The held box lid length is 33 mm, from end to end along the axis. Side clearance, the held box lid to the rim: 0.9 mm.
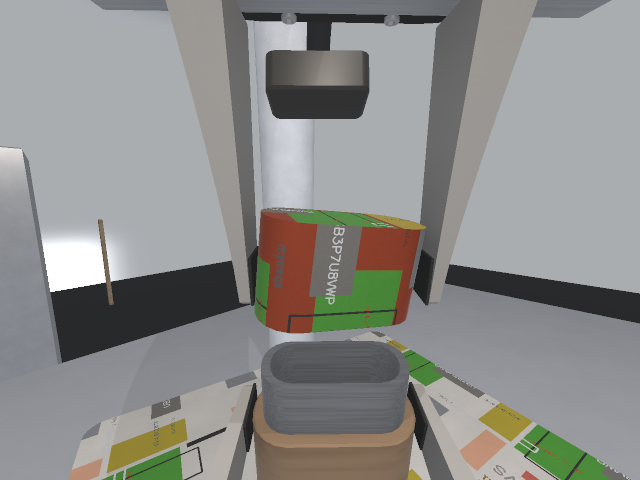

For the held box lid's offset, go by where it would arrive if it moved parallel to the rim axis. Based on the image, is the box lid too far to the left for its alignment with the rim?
Yes
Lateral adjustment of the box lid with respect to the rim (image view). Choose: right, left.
Right
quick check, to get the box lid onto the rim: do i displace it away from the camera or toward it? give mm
toward the camera, 8 mm
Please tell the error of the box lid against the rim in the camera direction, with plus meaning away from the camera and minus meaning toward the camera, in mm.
+8 mm
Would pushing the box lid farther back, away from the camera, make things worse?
Yes
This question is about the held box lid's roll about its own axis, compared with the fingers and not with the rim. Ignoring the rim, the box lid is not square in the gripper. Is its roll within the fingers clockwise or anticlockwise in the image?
Anticlockwise
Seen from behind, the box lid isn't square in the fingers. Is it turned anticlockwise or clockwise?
anticlockwise
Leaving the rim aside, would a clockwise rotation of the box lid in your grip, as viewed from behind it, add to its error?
No
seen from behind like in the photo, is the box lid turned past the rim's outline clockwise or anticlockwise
anticlockwise
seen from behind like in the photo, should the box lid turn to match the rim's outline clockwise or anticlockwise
clockwise
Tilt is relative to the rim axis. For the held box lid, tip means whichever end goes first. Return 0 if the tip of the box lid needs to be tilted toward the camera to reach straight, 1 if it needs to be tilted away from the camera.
1
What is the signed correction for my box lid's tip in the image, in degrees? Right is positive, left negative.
6°
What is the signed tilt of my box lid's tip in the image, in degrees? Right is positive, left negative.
-6°
